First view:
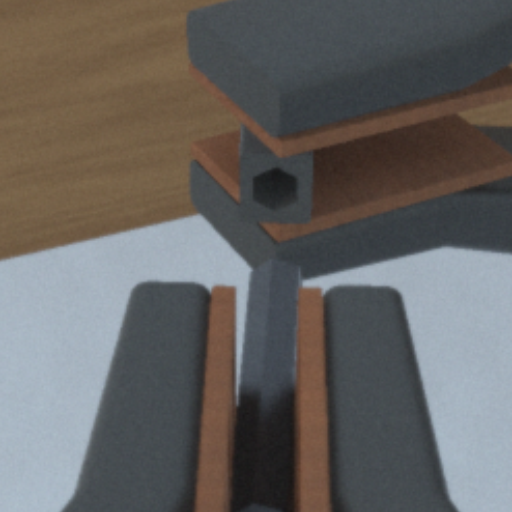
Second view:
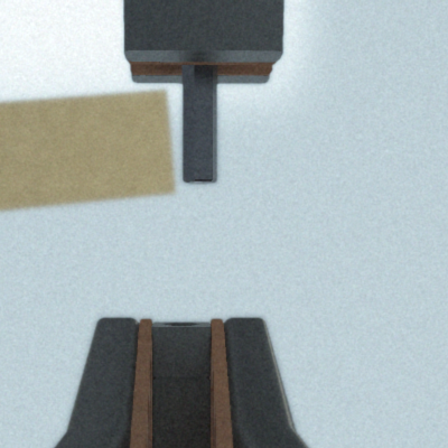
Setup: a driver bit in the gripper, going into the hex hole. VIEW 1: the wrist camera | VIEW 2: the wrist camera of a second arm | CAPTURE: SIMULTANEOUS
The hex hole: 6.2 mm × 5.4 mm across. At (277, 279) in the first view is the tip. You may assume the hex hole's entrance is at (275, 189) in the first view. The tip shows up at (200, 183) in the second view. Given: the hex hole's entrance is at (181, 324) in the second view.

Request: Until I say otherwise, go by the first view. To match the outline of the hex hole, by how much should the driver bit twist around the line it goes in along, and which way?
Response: Clockwise, 11°.
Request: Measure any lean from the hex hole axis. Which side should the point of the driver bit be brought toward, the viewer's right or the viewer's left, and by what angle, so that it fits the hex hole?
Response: The viewer's left, 2°
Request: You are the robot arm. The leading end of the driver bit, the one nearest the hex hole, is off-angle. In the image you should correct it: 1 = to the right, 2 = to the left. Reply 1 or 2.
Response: 2
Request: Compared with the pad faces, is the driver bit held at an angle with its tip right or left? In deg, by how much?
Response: 2° right
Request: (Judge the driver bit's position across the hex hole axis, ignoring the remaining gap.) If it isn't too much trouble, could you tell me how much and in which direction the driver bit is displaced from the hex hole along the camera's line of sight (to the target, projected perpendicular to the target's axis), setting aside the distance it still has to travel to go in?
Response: 3.0 mm toward the camera
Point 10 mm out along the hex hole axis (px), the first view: (275, 235)
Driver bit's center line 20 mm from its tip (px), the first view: (268, 402)
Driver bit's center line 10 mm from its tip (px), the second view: (200, 120)
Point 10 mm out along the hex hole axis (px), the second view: (181, 263)
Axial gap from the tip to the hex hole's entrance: 23.0 mm
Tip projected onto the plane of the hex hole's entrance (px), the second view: (199, 324)
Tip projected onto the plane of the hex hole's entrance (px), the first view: (278, 167)
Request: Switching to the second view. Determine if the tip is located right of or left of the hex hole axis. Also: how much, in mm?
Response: 3.0 mm right
